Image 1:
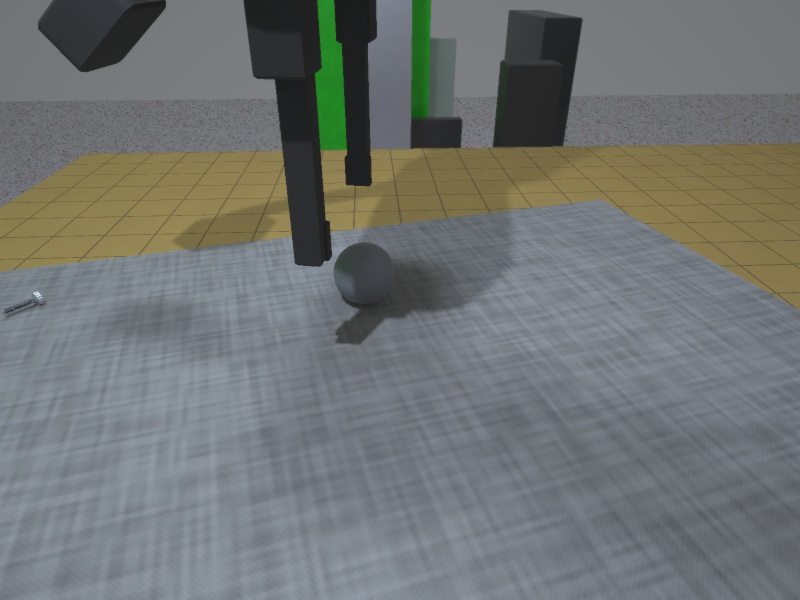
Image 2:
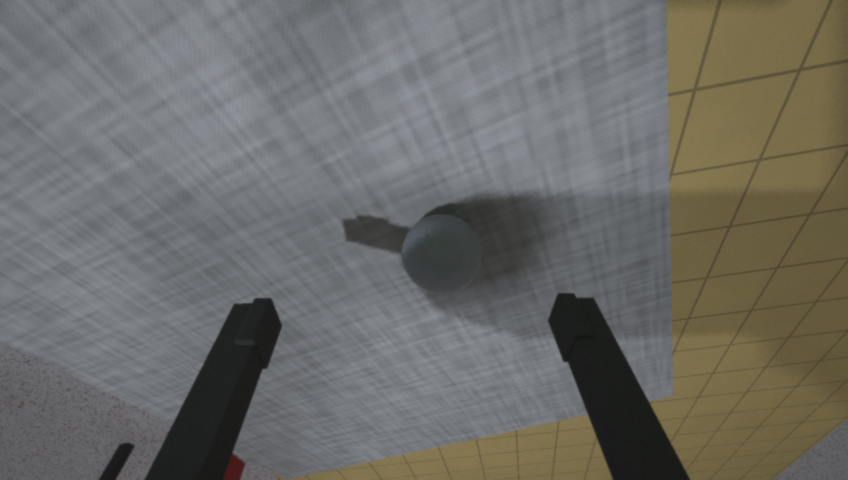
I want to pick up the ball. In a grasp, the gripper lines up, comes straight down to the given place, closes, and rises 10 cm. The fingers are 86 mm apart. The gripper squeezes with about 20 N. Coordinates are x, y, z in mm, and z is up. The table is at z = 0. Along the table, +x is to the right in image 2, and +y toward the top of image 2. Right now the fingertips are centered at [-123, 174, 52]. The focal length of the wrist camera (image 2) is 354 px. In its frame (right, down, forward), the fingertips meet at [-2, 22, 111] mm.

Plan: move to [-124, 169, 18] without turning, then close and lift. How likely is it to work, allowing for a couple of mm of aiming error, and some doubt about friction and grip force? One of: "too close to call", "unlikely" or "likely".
likely
